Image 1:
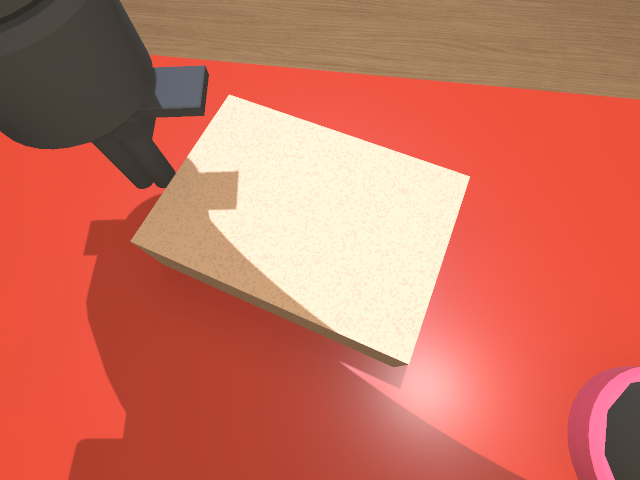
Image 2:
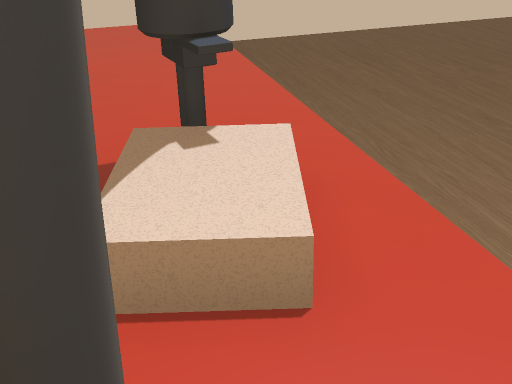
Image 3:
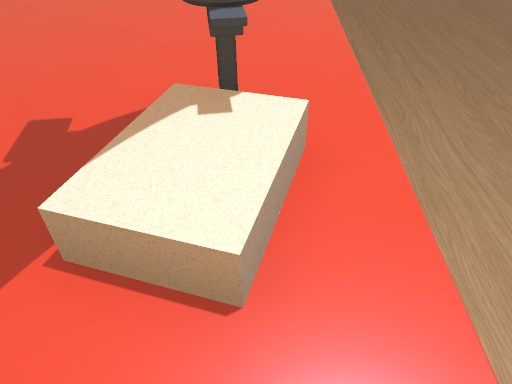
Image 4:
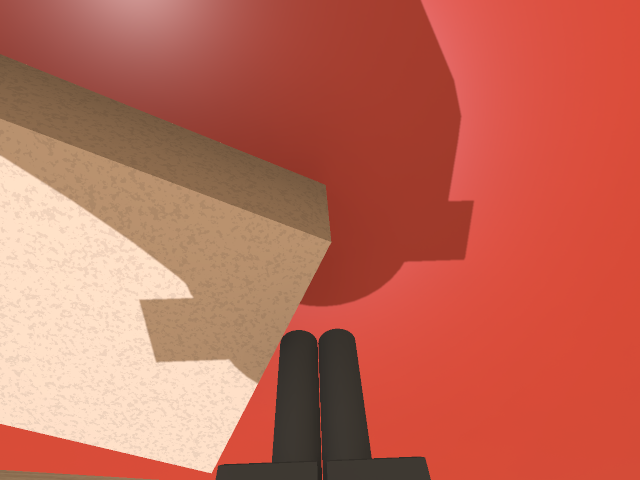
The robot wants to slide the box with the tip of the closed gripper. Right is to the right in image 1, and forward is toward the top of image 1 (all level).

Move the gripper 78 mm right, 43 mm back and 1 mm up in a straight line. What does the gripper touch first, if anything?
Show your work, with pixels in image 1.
Path of the gripper's tip: [156, 179] to [278, 243]
Height above the table: 35 mm to 35 mm
After 3 mm, a finger hits the box at [173, 178].
Answer: The box
